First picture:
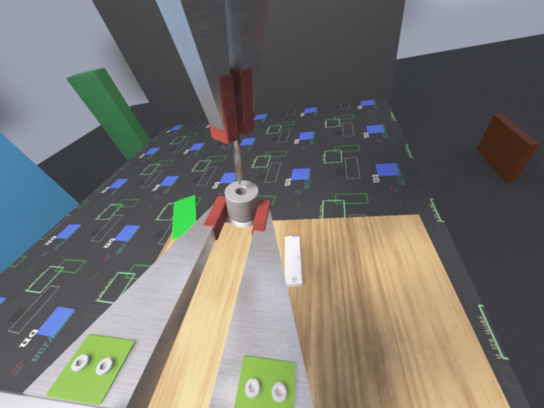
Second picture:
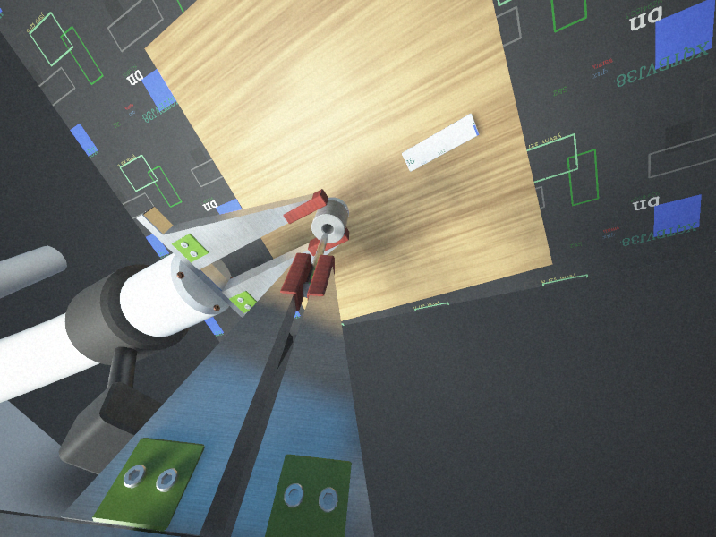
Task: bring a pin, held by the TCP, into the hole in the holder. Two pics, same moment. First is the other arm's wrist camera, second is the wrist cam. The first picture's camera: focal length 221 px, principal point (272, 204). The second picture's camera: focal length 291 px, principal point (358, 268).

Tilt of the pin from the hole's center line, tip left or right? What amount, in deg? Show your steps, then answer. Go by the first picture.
Tip at (239, 184)
20 mm back along its center line: (237, 155)
If it were straight, that would be at (237, 155)
The difference has a component of 0.1 px right
At about 1.88 px/mm, that's 0.1 / 1.88 = 0.1 mm
Its tail end leans asin(0.1 / 20) = 0° that way
Answer: 0 degrees
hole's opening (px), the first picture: (241, 190)
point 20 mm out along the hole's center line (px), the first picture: (239, 162)
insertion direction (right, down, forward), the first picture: [-0.02, 0.72, 0.70]
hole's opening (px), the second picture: (328, 229)
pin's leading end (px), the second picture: (326, 232)
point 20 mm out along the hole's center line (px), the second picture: (321, 248)
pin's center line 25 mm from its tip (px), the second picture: (318, 257)
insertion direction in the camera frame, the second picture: [0.09, -0.63, 0.77]
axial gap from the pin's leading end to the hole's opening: 4.6 mm
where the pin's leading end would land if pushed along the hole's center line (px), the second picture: (327, 228)
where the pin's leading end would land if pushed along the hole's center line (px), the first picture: (240, 189)
